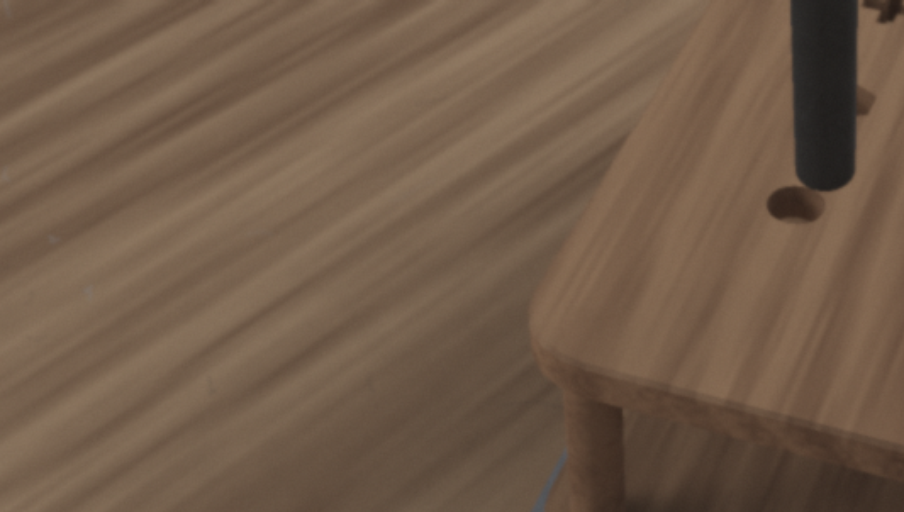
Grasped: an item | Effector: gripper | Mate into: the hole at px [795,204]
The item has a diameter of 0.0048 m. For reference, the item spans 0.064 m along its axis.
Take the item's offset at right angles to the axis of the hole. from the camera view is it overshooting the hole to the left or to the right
to the right
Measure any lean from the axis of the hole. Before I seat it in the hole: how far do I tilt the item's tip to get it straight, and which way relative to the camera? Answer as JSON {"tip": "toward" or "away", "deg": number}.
{"tip": "toward", "deg": 12}
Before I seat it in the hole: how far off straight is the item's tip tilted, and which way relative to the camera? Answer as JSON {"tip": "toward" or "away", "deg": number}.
{"tip": "away", "deg": 12}
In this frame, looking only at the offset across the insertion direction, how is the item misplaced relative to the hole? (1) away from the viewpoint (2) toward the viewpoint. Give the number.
2
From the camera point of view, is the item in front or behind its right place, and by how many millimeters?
In front, 5 mm
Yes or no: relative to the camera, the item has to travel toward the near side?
No
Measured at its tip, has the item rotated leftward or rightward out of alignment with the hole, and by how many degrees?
Rightward, 3°
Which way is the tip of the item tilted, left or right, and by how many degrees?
Right, 3 degrees
